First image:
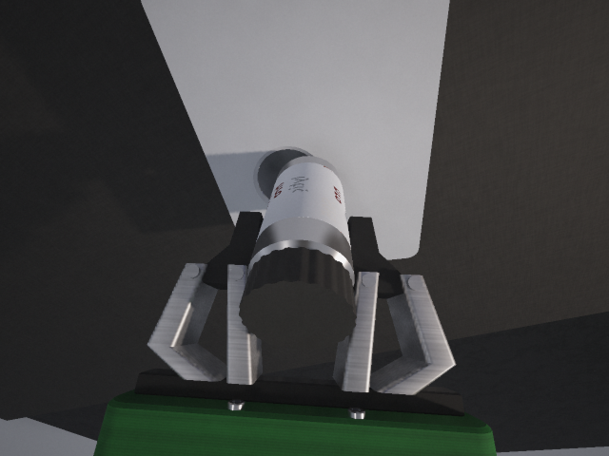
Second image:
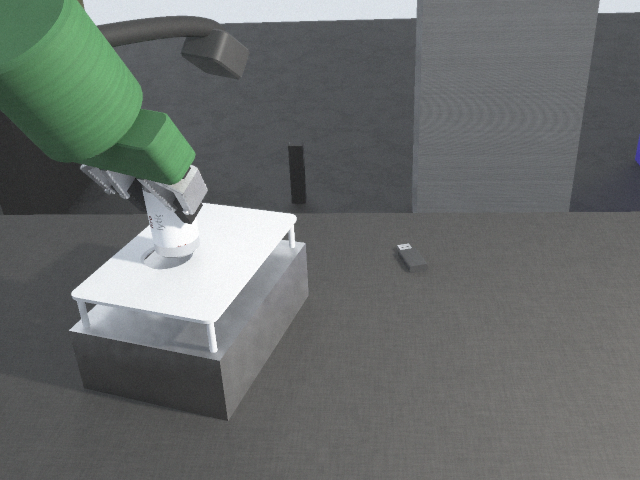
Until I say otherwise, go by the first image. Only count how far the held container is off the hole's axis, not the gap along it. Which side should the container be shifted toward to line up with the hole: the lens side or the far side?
the far side

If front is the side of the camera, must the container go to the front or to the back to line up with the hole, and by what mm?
To the back, 2.8 mm.

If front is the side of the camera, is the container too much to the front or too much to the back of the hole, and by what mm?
Too much to the front, 2.8 mm.

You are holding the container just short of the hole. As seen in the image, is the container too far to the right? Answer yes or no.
Yes

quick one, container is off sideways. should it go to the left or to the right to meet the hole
to the left

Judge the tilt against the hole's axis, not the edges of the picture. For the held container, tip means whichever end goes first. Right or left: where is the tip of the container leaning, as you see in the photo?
right

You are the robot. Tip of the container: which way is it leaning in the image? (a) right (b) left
a

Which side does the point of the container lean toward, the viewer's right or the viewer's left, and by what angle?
The viewer's right, 1.9°
